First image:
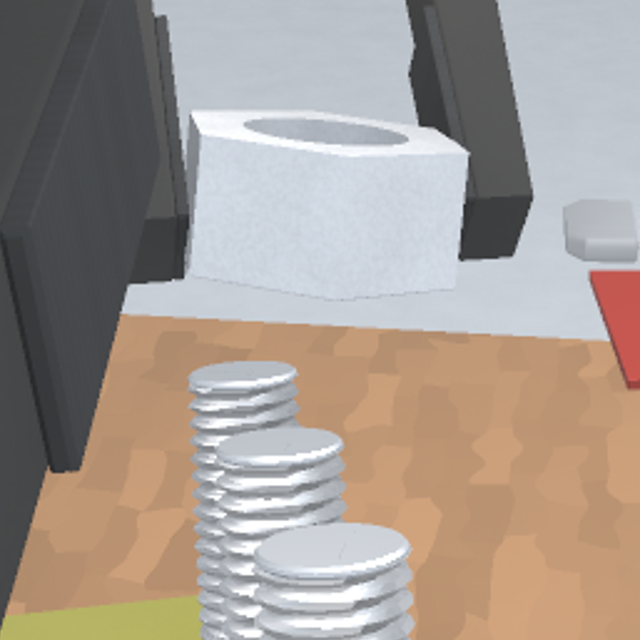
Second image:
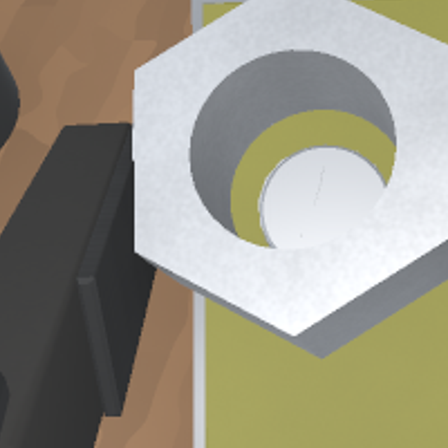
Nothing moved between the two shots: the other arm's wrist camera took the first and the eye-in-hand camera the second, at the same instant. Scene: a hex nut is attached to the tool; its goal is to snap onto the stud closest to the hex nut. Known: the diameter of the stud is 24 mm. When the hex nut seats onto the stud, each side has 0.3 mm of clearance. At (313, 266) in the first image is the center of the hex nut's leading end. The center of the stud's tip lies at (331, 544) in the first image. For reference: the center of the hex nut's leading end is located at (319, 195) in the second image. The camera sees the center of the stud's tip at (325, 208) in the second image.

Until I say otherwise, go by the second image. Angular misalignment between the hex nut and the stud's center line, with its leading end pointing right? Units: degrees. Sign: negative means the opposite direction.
7.0
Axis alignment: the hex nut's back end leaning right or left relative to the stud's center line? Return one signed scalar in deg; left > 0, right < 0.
7.0
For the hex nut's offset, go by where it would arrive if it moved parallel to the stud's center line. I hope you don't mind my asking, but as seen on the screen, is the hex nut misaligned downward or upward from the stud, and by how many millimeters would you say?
Downward, 6.0 mm
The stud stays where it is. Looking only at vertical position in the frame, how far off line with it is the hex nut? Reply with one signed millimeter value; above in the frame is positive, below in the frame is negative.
-6.0 mm
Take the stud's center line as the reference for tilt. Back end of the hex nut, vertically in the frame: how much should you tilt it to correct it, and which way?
4.3°, down
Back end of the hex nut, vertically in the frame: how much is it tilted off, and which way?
4.3°, up
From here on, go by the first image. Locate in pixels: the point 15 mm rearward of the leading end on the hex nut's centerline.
(323, 167)
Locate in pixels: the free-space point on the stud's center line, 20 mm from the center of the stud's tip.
(326, 411)
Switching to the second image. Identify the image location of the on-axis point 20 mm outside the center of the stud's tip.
(322, 184)
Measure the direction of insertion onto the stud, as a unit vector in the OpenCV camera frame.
[0.00, 0.18, 0.98]
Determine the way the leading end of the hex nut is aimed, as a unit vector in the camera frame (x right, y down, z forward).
[0.12, 0.25, 0.96]
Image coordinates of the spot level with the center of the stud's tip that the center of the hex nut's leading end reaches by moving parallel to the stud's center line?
(327, 242)
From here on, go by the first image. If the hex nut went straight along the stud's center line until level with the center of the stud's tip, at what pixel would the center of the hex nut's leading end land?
(324, 533)
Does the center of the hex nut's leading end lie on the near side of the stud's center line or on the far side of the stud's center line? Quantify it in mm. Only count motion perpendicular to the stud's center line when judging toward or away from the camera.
far side, 6.0 mm
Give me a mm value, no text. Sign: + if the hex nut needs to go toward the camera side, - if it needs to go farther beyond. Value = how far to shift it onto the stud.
6.0
